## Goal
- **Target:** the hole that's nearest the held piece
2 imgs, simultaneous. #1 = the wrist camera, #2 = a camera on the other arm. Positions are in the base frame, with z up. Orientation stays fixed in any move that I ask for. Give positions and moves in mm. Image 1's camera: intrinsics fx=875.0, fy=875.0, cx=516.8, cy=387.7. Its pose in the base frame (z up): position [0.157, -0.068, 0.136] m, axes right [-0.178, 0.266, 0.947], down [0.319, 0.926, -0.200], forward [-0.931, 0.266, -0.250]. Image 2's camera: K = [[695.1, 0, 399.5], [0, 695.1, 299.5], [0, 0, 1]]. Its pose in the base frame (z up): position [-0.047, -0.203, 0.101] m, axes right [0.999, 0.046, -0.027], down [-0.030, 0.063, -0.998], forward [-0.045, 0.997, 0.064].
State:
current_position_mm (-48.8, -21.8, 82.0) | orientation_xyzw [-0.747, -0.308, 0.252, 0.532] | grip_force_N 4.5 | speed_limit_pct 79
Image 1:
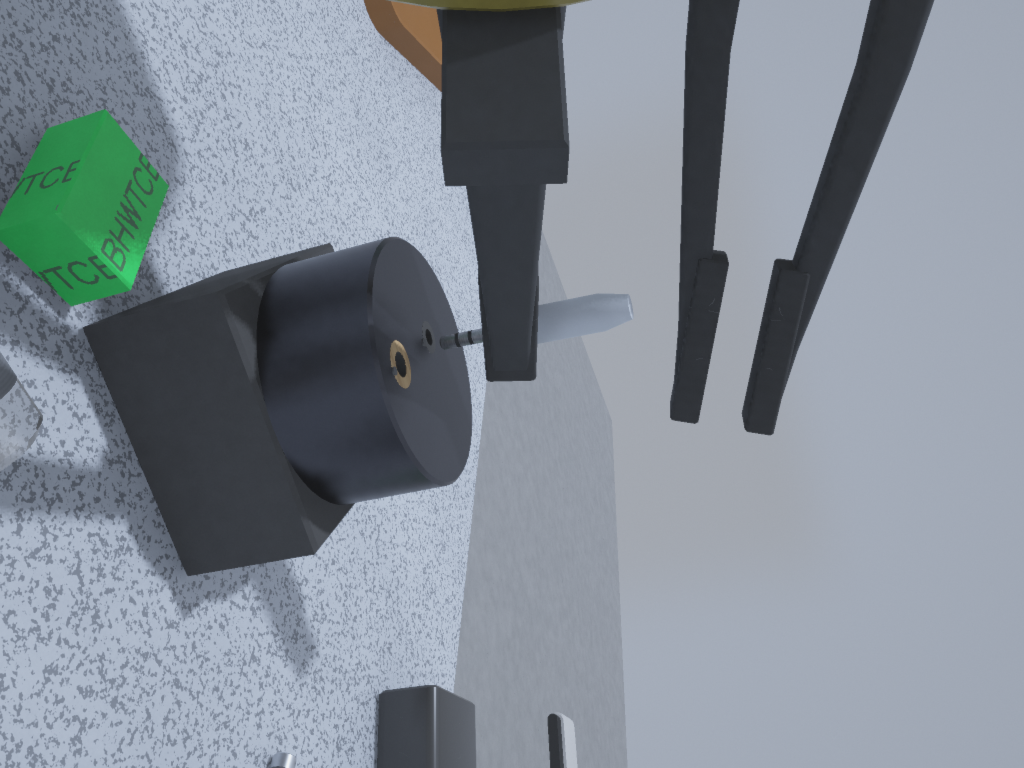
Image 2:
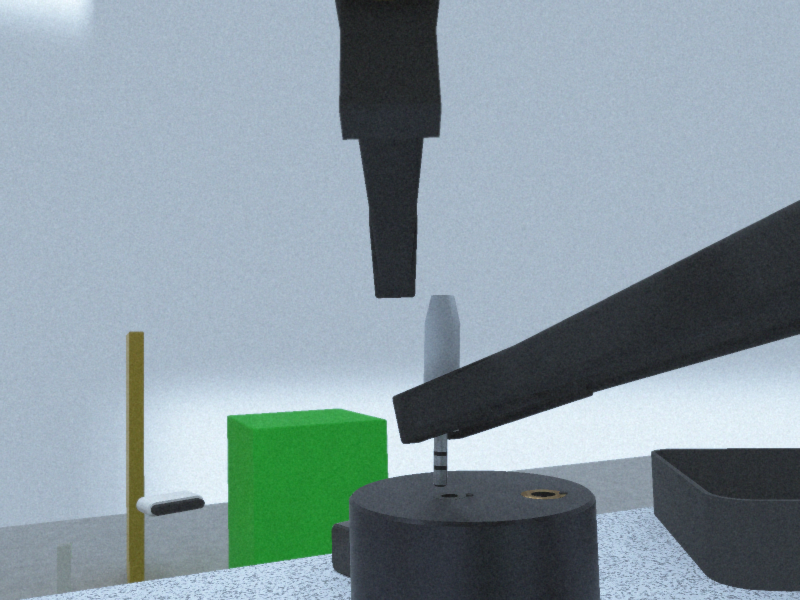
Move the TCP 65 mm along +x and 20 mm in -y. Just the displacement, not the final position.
(65.0, -20.0, 0.0)
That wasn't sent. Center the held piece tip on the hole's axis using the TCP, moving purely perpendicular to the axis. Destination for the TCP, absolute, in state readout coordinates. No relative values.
(-46.5, -24.5, 82.0)
